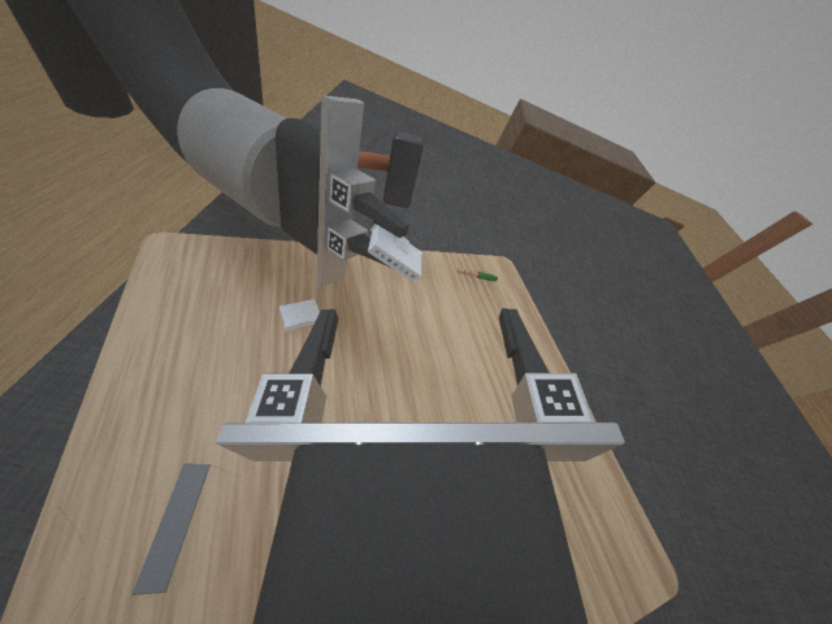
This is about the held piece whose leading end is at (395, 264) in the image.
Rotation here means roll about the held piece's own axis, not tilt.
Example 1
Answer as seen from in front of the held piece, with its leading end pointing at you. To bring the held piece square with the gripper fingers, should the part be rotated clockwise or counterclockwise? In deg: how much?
26 degrees counterclockwise
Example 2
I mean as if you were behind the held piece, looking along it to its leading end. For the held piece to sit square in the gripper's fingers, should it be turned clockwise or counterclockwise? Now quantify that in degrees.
26 degrees clockwise
